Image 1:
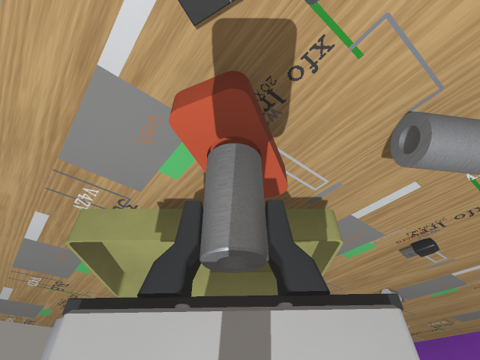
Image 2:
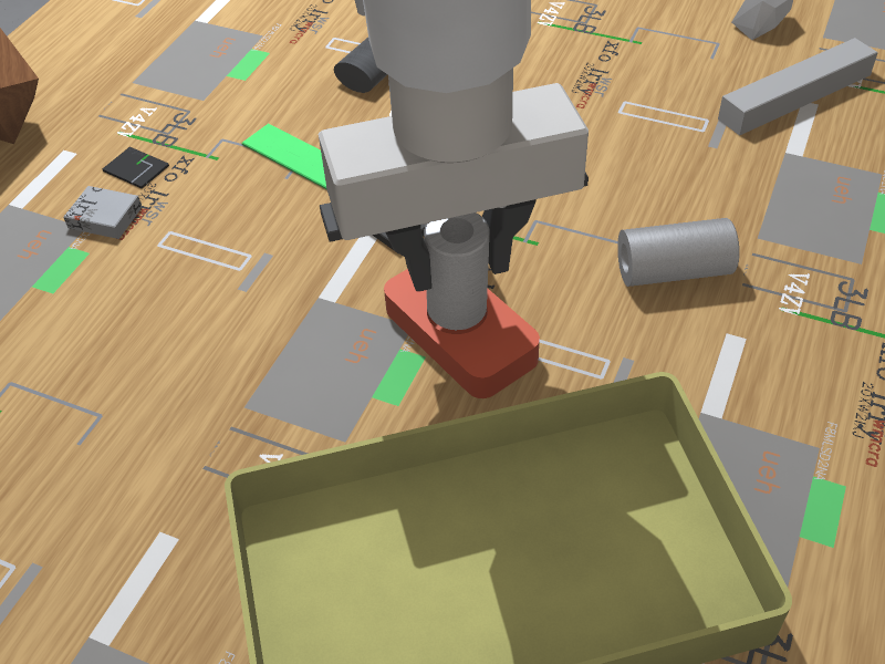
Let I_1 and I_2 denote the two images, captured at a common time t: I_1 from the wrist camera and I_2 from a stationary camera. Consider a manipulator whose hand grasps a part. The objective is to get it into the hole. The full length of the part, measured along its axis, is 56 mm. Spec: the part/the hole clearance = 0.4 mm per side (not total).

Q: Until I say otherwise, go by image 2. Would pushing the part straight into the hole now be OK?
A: No. Tilt the part's rear end 4.9° farther from the camera, pivoting on its leading end. Then push it straight in.
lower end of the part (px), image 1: (234, 162)
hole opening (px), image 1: (234, 157)
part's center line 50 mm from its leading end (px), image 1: (234, 249)
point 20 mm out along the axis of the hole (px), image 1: (234, 185)
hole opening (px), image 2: (457, 311)
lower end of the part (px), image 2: (456, 306)
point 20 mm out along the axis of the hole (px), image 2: (456, 283)
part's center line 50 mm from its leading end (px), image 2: (456, 239)
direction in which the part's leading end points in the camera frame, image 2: [0.01, 0.59, 0.81]
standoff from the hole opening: 4 mm
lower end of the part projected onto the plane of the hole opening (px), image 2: (457, 310)
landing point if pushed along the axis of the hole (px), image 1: (234, 157)
